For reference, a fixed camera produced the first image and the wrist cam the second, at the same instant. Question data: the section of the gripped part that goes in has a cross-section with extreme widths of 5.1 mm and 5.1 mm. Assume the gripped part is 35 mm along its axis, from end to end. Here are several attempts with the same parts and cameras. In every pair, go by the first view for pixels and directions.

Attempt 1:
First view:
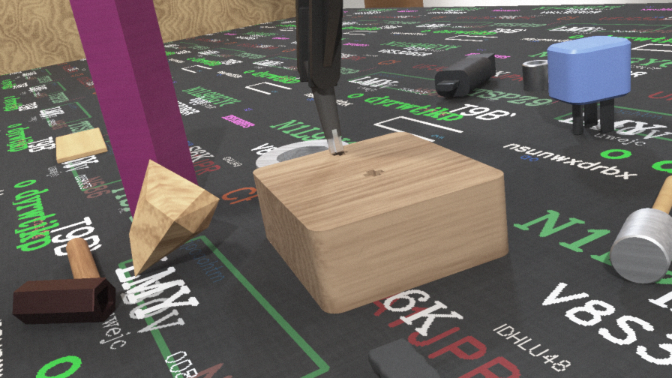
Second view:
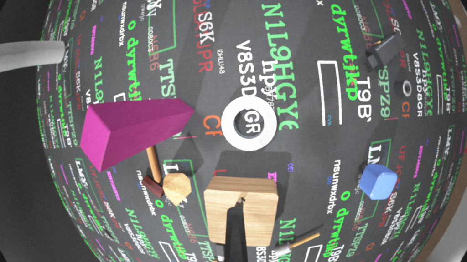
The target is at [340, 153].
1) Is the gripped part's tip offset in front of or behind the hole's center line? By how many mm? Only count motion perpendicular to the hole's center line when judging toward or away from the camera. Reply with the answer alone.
In front, 0.4 mm
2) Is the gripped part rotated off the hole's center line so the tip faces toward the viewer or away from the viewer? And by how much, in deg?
Toward, 9 deg
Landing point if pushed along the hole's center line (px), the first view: [337, 154]
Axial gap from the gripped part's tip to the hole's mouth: 1.0 mm

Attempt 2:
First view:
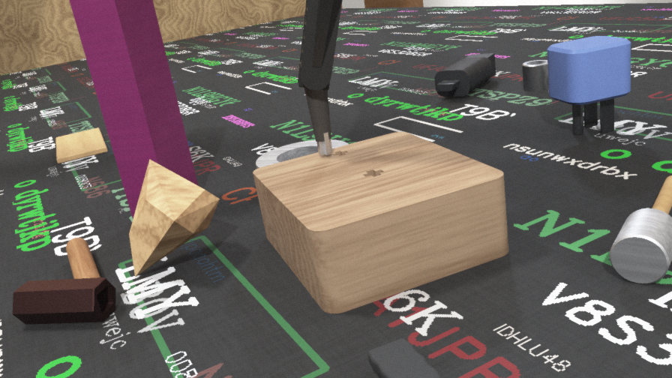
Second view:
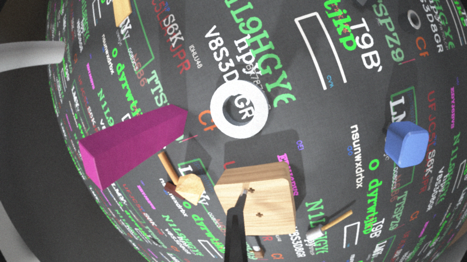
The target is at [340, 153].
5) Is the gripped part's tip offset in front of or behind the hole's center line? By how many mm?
In front, 0.9 mm
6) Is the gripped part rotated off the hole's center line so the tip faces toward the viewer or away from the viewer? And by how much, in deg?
Away, 2 deg
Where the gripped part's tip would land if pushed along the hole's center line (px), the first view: [326, 156]
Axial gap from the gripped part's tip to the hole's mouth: 1.2 mm

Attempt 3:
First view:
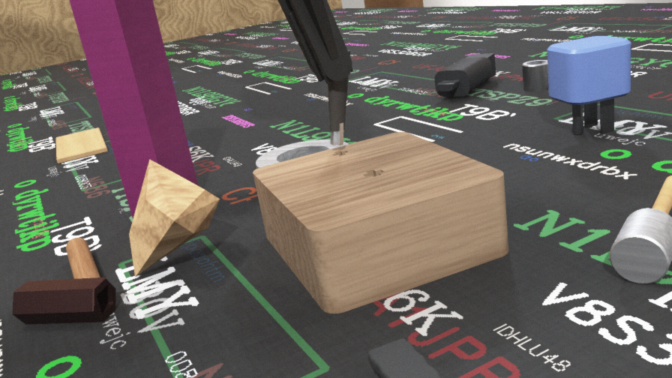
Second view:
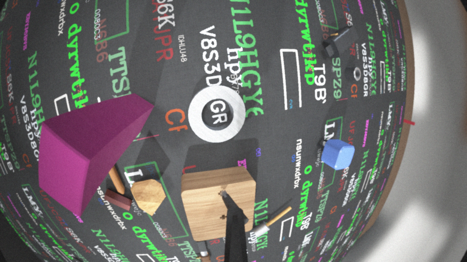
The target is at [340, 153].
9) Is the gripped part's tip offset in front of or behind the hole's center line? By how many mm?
Behind, 3.5 mm
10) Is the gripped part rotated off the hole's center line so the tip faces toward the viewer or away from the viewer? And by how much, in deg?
Away, 1 deg
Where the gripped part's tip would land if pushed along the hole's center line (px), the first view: [338, 150]
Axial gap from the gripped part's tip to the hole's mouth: 2.9 mm

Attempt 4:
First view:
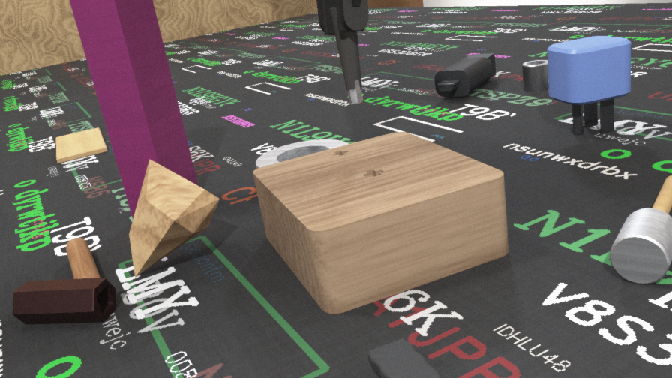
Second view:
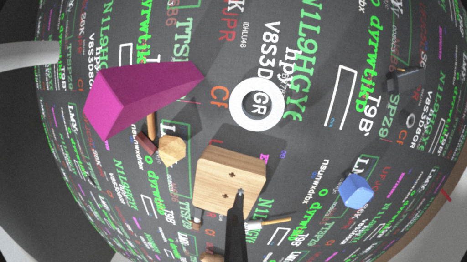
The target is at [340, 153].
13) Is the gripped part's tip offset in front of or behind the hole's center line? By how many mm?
Behind, 4.6 mm
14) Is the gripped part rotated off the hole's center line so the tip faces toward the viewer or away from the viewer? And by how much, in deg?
0 deg
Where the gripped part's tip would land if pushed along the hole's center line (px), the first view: [362, 146]
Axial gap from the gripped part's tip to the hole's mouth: 17.2 mm

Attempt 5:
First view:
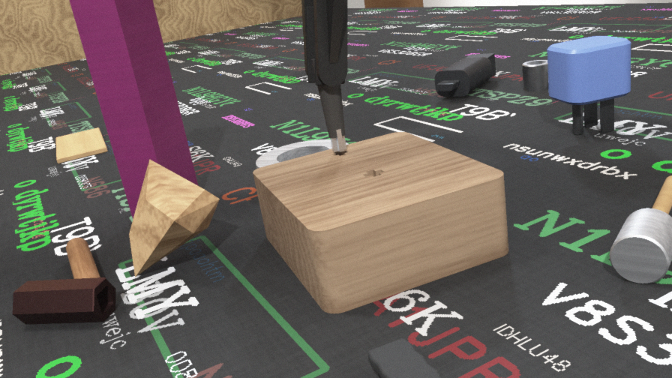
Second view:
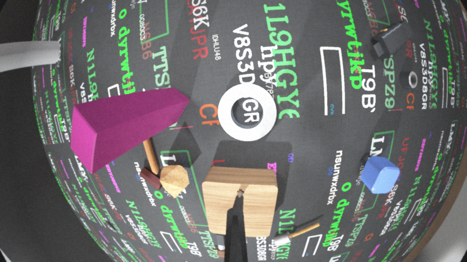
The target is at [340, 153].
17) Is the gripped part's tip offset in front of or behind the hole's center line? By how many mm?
0.0 mm
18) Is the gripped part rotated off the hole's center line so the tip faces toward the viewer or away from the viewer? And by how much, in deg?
0 deg
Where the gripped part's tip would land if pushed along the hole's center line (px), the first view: [340, 153]
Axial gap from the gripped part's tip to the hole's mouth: 1.3 mm

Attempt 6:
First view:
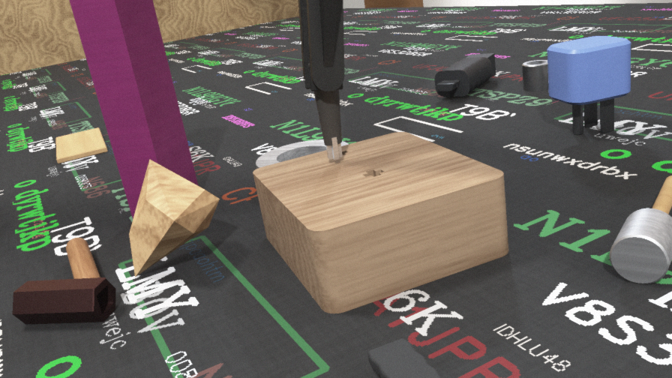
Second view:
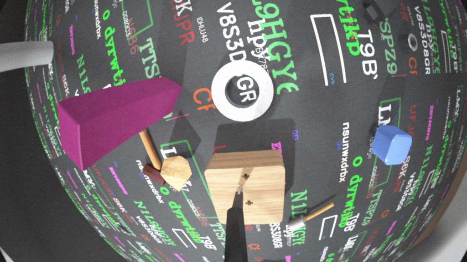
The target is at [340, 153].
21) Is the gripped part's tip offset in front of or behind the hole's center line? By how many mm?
In front, 11.2 mm
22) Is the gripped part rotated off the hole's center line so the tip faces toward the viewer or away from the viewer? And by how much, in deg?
Away, 6 deg
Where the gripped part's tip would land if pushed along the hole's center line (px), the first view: [336, 163]
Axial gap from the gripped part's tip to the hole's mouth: 2.2 mm
